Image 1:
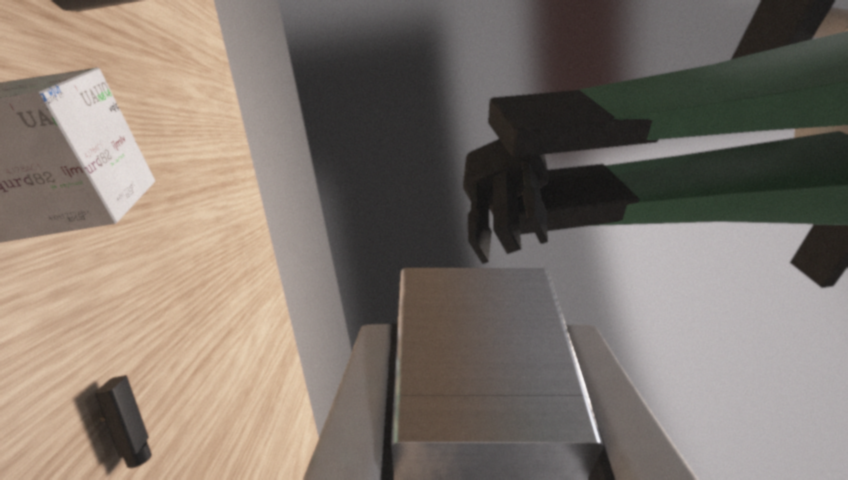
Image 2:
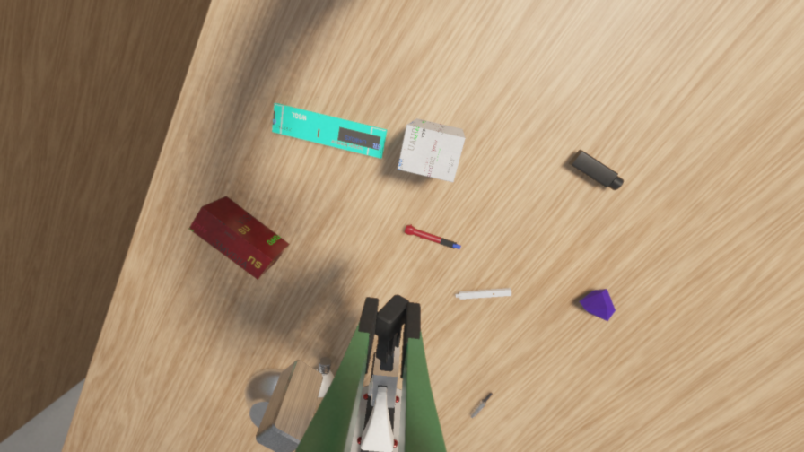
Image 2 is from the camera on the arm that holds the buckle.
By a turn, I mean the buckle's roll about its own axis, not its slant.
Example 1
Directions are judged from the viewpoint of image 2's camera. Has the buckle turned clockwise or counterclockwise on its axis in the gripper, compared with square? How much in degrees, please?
28.6° clockwise
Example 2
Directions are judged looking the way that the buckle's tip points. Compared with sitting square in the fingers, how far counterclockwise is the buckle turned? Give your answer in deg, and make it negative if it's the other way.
-28.6
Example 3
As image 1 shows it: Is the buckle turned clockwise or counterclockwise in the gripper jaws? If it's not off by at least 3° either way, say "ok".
counterclockwise
